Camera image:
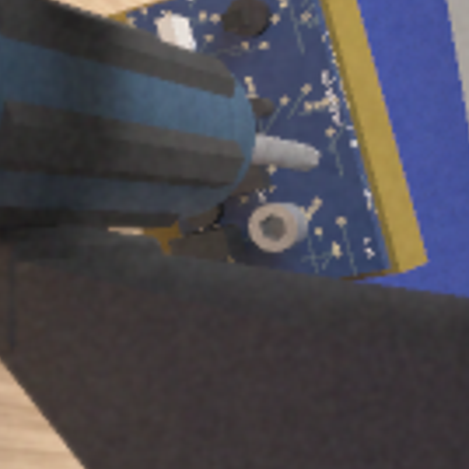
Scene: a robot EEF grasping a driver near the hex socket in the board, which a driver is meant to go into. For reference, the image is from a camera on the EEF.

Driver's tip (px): [307, 158]
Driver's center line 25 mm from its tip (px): [265, 150]
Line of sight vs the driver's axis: 13°
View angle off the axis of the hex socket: 17°
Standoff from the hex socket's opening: 15.0 mm
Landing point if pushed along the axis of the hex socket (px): [333, 155]
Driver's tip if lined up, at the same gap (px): [244, 234]

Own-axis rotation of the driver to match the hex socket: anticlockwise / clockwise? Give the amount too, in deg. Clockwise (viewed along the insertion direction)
Unclear from this view: somewhere between 3° clockwise and 31° anticlockwise. I'd look again from closer, or from another side.

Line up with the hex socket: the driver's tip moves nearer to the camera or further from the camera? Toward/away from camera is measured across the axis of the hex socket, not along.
Further

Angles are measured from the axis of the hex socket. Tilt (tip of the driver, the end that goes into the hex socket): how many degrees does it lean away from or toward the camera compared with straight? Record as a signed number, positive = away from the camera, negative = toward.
4°

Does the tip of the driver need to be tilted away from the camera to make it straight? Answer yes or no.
no
